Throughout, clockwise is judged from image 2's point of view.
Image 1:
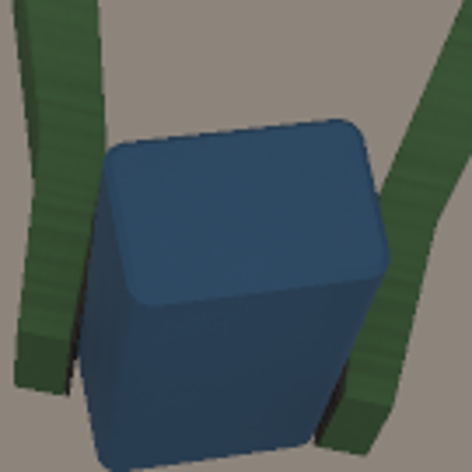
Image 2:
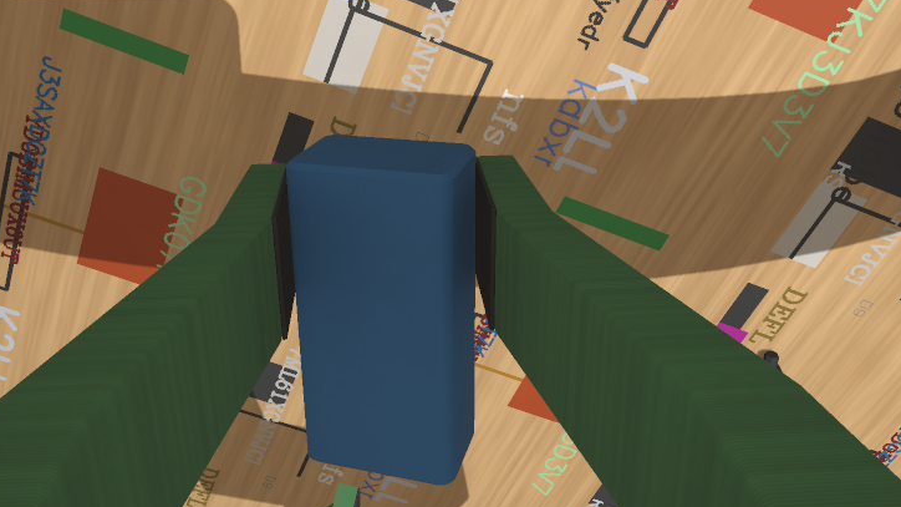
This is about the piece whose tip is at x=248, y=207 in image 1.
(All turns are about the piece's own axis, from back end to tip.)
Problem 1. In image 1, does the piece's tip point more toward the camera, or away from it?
Toward
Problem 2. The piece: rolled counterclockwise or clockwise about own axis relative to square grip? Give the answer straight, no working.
Clockwise
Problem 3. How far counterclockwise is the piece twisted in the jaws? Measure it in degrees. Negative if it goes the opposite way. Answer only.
-20
